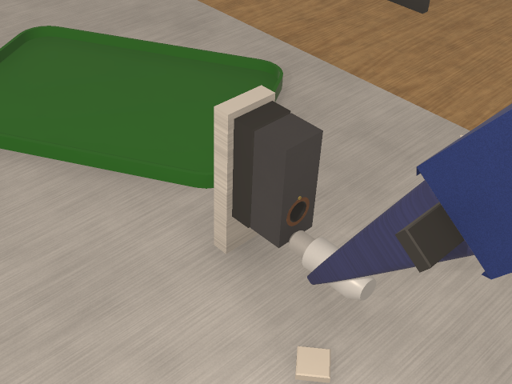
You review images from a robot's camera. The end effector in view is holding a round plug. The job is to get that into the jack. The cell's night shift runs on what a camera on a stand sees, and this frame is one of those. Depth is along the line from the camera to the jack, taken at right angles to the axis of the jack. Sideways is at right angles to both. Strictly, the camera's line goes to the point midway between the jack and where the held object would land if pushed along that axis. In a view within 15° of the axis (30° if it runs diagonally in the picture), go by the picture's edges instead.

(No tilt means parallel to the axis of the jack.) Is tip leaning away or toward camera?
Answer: away

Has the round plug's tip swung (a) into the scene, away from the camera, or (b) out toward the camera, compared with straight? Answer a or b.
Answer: a

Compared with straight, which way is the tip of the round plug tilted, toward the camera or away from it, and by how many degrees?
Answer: Away from the camera, 2°

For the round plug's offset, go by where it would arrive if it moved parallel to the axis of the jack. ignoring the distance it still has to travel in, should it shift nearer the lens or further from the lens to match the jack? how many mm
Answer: nearer the lens, 10.1 mm

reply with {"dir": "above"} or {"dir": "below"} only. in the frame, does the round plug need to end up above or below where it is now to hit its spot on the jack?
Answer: {"dir": "above"}

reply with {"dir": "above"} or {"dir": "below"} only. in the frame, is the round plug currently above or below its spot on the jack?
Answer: {"dir": "below"}

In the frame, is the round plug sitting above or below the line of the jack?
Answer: Below
